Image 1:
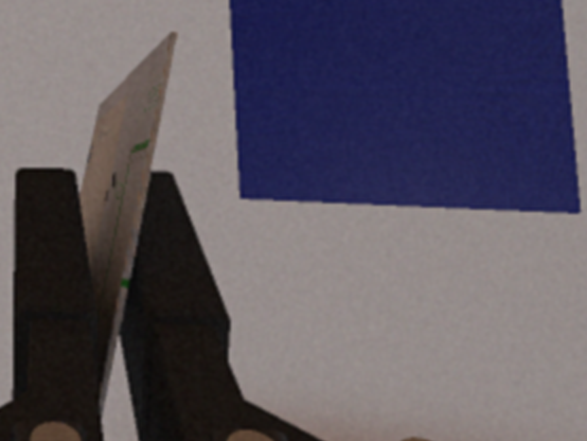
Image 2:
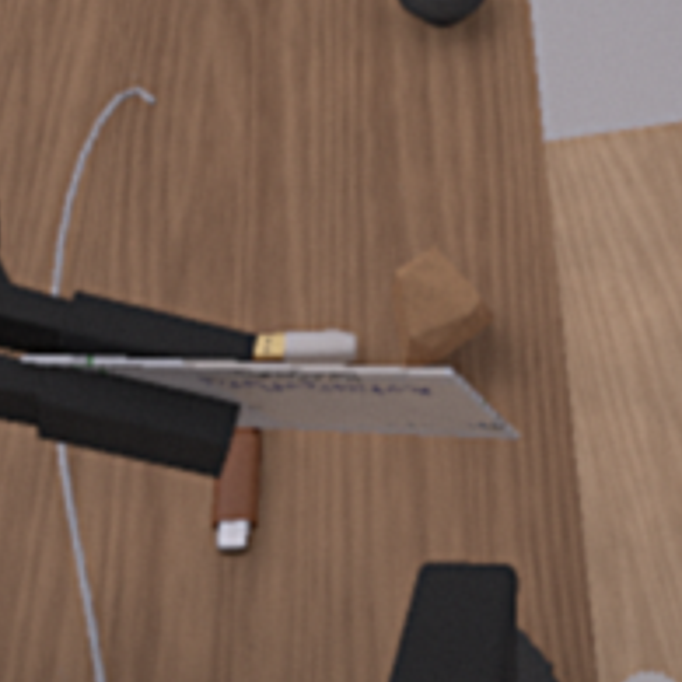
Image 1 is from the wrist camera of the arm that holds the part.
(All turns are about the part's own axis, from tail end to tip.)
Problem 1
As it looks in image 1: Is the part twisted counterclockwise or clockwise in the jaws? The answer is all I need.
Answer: clockwise
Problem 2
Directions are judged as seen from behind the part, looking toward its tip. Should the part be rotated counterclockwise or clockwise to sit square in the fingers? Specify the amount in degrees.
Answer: counterclockwise, 13.0°
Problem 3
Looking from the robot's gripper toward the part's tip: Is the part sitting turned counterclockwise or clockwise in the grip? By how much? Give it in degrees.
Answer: clockwise, 13.0°
